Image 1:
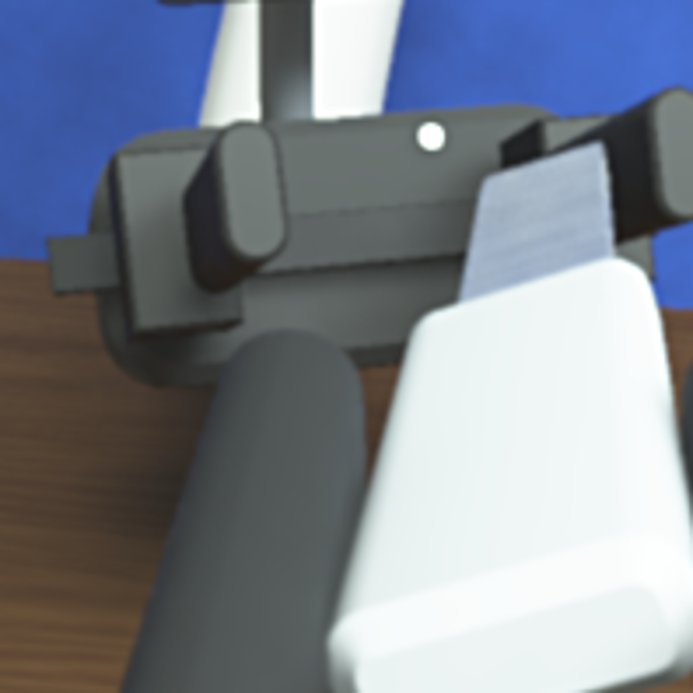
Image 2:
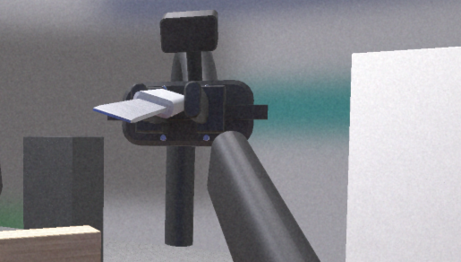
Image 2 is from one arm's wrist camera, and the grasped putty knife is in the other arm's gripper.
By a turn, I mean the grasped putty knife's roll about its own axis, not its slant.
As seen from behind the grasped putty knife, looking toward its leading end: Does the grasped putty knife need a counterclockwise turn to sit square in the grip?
no
